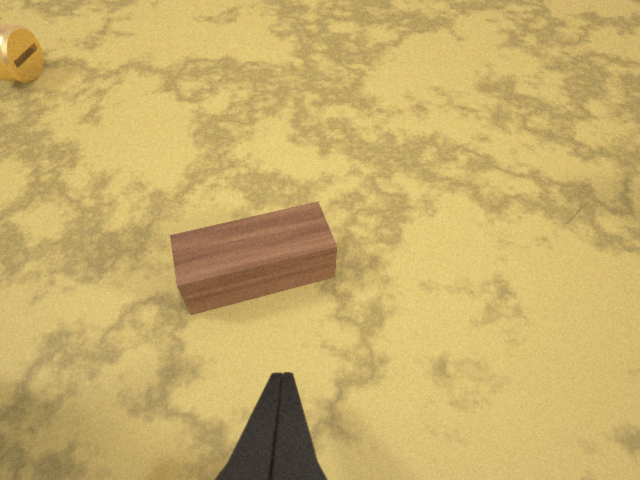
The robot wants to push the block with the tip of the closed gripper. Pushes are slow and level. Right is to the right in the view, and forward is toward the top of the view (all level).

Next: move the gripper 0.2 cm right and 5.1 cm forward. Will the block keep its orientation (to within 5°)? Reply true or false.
false
